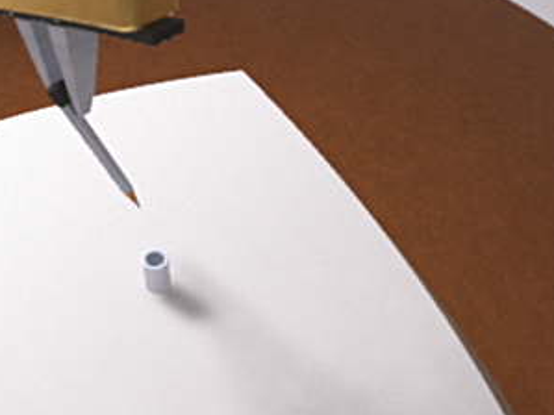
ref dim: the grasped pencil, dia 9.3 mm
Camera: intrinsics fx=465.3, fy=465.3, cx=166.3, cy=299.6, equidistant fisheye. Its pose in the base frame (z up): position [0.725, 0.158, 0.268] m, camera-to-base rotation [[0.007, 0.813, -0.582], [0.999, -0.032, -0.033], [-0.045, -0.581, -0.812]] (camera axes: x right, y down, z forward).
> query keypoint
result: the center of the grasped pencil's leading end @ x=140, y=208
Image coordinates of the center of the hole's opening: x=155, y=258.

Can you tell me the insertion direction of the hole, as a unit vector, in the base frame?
[0.00, 0.00, -1.00]

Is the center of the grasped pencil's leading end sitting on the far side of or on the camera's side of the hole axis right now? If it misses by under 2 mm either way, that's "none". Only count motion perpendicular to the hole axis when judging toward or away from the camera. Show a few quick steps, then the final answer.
Lower end at x=140, y=208, hole at x=155, y=258
Gap along the axis ≈ 1.2 mm
Pushed straight in, it lands at x=140, y=209
Its miss has a component of 50.5 px away from the camera
Scale that way ≈ 1.14 px/mm
Offset = 50.5 / 1.14 = 44.3 mm
Final answer: far side

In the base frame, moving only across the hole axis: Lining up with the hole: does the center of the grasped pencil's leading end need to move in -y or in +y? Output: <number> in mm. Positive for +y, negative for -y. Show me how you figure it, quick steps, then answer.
Move right ≈ 5.7 mm, along [-0.10, 1.00, 0.00]
Move away from the camera ≈ -44.4 mm, along [-1.00, -0.10, 0.00]
y: 5.7 × 1.0 + -44.4 × -0.1 = 10.1 mm
Final answer: 10.1

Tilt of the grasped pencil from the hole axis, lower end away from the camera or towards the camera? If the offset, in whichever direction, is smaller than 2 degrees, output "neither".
away

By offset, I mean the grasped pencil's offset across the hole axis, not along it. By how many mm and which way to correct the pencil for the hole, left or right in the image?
5.7 mm right

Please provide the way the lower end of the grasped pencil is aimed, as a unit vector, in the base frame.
[-0.18, 0.30, -0.94]

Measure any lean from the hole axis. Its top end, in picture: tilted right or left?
left
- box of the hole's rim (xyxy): [145, 251, 164, 266]
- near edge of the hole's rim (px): x=155, y=266
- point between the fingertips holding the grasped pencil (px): x=74, y=111
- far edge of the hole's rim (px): x=154, y=251
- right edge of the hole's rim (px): x=164, y=257
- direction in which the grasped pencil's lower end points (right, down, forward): [0.34, 0.39, 0.86]
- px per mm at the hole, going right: 1.7
